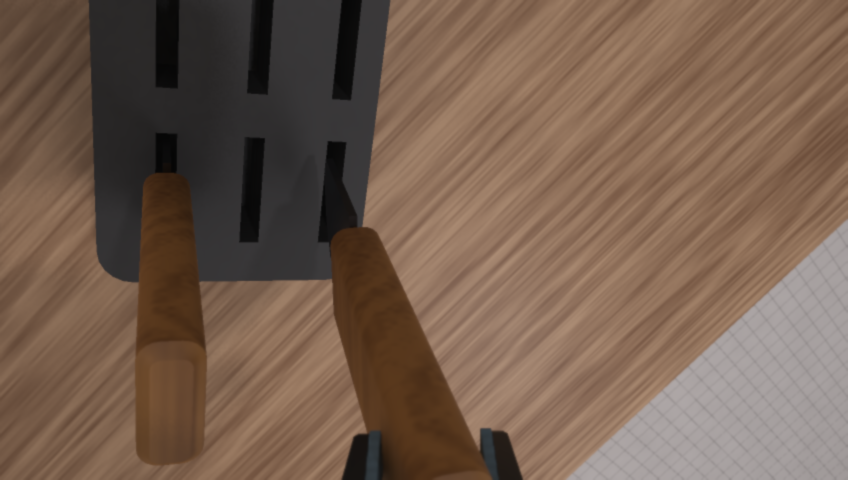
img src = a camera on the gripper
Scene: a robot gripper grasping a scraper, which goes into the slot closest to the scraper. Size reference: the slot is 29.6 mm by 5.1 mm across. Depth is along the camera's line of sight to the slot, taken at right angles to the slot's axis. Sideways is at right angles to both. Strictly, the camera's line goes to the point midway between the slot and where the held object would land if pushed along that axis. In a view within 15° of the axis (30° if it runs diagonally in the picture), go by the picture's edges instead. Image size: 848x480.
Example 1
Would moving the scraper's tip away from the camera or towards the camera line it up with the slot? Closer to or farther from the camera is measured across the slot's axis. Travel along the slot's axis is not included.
Away
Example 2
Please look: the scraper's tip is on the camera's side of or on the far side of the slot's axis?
Camera's side
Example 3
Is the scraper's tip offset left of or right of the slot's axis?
Left
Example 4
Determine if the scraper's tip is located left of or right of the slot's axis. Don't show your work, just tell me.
Left
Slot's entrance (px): (331, 193)
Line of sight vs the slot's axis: 25°
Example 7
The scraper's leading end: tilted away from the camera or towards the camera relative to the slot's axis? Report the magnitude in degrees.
Away, 1°
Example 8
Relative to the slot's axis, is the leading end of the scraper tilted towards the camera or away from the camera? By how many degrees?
Away, 1°
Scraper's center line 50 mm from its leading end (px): (361, 291)
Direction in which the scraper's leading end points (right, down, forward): [-0.25, -0.43, 0.87]
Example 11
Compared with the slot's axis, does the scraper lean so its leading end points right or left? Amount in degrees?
Right, 3°
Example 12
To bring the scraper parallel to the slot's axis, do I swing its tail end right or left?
Right
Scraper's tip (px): (326, 196)
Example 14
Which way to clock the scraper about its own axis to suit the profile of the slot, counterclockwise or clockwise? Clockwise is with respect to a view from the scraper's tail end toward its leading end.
Clockwise
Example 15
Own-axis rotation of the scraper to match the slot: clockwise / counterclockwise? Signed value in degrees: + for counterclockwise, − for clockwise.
-8
